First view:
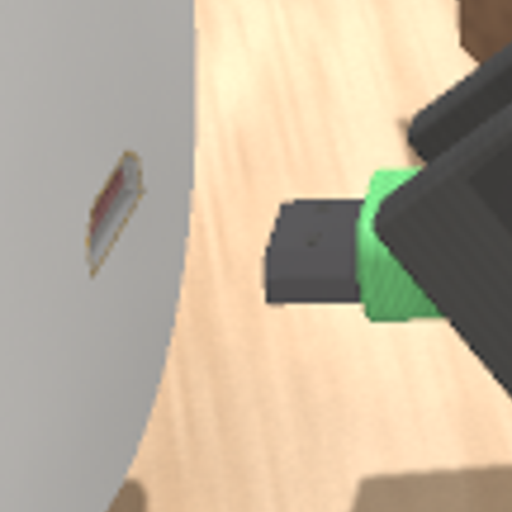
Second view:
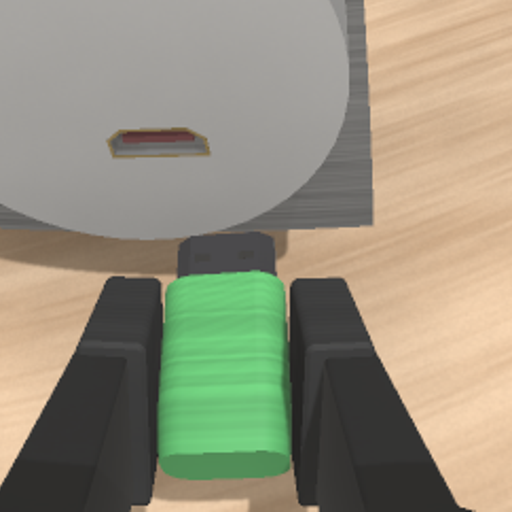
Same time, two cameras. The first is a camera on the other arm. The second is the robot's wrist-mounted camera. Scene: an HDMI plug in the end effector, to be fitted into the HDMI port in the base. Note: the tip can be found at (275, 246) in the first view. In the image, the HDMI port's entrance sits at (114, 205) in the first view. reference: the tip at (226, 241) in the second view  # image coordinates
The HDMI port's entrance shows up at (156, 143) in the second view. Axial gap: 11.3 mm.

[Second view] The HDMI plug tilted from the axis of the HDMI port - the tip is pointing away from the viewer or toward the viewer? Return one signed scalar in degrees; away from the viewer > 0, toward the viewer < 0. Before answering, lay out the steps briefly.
If it were straight, the HDMI plug would be seen about 54° from end-on
It's seen about 53° from end-on
Its back end leans 54 - 53 = 1° toward the viewer, so its tip points away from the viewer
Answer: 1
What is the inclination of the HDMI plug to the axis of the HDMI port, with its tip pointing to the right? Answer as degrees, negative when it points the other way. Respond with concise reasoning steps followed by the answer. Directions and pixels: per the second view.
Tip at (226, 241)
30 mm back along its center line: (225, 430)
If it were straight, that would be at (202, 431)
The difference has a component of 21.7 px to the right
At about 8.17 px/mm, that's 21.7 / 8.17 = 2.7 mm
Its back end leans asin(2.7 / 30) = 5° that way, so its tip points to the left
Answer: -5
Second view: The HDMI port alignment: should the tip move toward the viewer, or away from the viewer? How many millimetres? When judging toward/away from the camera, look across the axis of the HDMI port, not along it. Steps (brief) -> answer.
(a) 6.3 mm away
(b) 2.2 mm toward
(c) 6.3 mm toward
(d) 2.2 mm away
The second view: tip at (226, 241), HDMI port at (156, 143)
The first view: tip at (275, 246), HDMI port at (114, 205)
Let g be the gap along the axis, d the offset away from the second view's camera, and s the offset to the right in the second view
s ≈ 12.6 mm
In the second view it looks 12.0 mm out along the axis: 0.74 g + 0.67 d - 0.05 s = 12.0
In the first view it looks 3.4 mm across the axis (down is positive): 0.98 d - 0.22 s = 3.4
Solving: g = 11.4 mm, d = 6.3 mm
Answer: c
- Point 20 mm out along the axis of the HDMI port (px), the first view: (329, 211)
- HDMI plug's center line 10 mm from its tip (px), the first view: (380, 243)
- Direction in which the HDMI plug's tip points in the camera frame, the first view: [-0.99, 0.04, 0.13]
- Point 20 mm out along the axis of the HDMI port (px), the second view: (132, 250)
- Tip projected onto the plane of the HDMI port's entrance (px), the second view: (233, 183)
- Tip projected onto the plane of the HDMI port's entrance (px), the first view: (159, 243)
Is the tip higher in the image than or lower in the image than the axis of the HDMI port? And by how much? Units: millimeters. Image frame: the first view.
3.3 mm lower
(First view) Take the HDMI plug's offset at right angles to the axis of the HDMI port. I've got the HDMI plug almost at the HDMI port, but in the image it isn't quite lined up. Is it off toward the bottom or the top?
bottom
